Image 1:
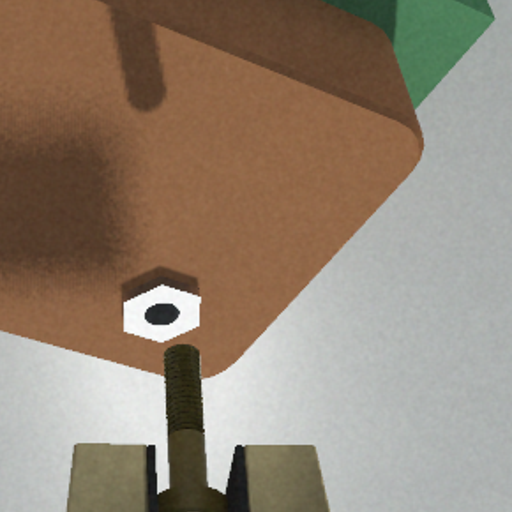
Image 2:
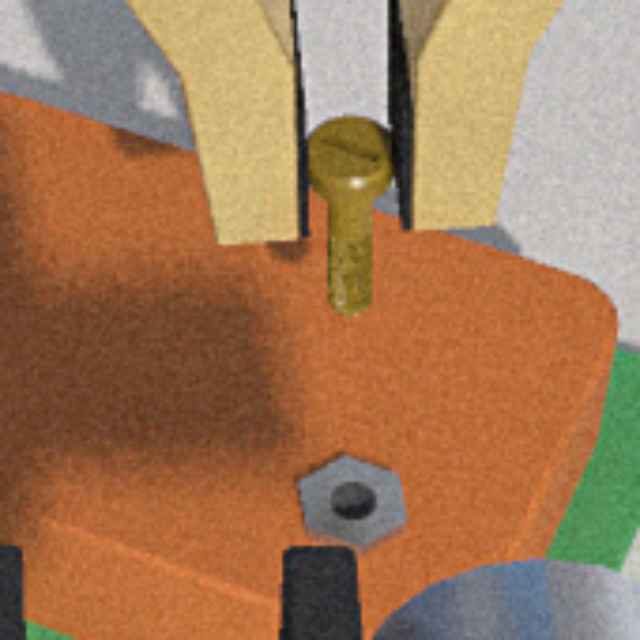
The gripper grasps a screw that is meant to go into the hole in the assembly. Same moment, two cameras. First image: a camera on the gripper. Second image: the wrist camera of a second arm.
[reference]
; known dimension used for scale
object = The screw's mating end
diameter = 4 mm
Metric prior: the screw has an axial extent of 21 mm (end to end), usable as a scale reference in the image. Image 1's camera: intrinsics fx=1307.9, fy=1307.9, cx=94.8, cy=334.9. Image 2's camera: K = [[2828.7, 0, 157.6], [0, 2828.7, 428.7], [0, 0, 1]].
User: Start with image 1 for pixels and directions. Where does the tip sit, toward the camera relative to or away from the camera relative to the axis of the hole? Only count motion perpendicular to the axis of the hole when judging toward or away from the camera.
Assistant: Toward
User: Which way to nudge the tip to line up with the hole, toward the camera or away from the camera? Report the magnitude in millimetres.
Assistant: Away, 10.7 mm
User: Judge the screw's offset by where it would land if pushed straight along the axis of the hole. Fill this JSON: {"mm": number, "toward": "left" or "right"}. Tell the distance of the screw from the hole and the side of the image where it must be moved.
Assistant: {"mm": 1.6, "toward": "left"}
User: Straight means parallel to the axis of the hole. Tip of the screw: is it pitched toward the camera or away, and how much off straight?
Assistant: Toward, 4.3°
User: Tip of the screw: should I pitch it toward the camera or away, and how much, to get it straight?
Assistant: Away, 4.3°
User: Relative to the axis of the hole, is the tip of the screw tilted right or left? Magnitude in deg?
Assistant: Right, 4.3°
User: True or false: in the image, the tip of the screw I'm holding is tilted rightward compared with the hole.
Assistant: True
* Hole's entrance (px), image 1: (161, 314)
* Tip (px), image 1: (181, 353)
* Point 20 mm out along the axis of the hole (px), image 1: (180, 451)
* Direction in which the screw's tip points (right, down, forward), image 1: [0.00, -0.82, 0.58]
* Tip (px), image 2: (350, 298)
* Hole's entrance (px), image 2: (353, 500)
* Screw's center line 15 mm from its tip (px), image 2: (350, 191)
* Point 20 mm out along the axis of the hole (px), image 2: (365, 355)
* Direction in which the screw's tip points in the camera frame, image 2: [0.06, 0.56, 0.83]
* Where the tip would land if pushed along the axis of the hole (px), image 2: (341, 407)
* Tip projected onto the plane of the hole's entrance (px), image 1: (166, 251)
